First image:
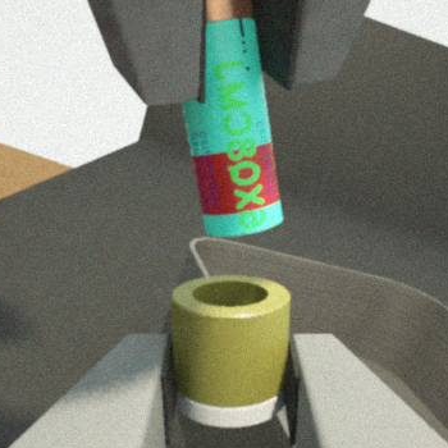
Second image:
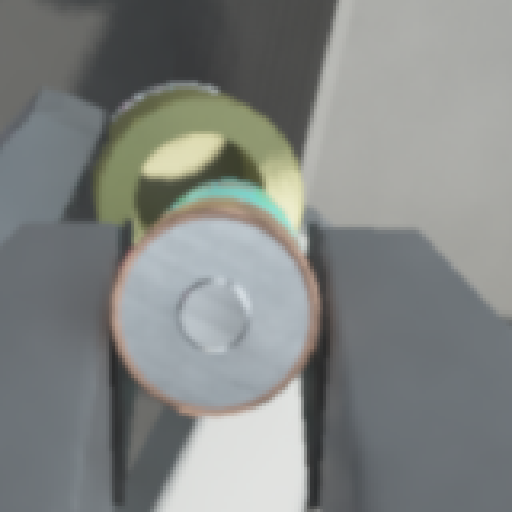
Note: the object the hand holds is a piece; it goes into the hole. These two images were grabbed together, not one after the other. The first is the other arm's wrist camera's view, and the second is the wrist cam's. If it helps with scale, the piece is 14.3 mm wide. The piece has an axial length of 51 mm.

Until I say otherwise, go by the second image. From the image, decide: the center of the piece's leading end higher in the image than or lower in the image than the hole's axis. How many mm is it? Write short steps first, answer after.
Tip at (228, 249), hole at (201, 200)
Gap along the axis ≈ 13.8 mm
Pushed straight in, it lands at (212, 227)
Its miss has a component of 27.7 px toward the bottom of the picture
Scale that way ≈ 8.69 px/mm
Offset = 27.7 / 8.69 = 3.2 mm
Answer: lower, 3.2 mm
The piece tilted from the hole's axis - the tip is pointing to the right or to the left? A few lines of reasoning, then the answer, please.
Tip at (228, 249)
50 mm back along its center line: (214, 313)
If it were straight, that would be at (319, 380)
The difference has a component of 103.9 px to the left
At about 14.52 px/mm, that's 103.9 / 14.52 = 7.2 mm
Its tail end leans asin(7.2 / 50) = 8° that way, so its tip points to the right
Answer: right
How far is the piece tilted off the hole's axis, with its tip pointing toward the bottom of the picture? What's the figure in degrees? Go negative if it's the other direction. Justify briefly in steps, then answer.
Tip at (228, 249)
50 mm back along its center line: (214, 313)
If it were straight, that would be at (319, 380)
The difference has a component of 67.7 px toward the top of the picture
At about 14.4 px/mm, that's 67.7 / 14.4 = 4.7 mm
Its tail end leans asin(4.7 / 50) = 5° that way, so its tip points toward the bottom of the picture
Answer: 5
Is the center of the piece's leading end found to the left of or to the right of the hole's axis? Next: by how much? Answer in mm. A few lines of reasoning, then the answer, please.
Tip at (228, 249), hole at (201, 200)
Gap along the axis ≈ 13.8 mm
Pushed straight in, it lands at (212, 227)
Its miss has a component of 11.6 px to the right
Scale that way ≈ 8.73 px/mm
Offset = 11.6 / 8.73 = 1.3 mm
Answer: right, 1.3 mm
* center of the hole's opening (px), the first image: (230, 293)
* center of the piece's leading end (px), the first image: (244, 227)
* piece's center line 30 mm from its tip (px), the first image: (215, 52)
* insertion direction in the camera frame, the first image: [0.00, 0.93, 0.36]
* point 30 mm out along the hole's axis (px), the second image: (235, 247)
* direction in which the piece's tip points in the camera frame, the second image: [0.02, 0.00, 1.00]
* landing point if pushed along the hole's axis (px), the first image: (243, 297)
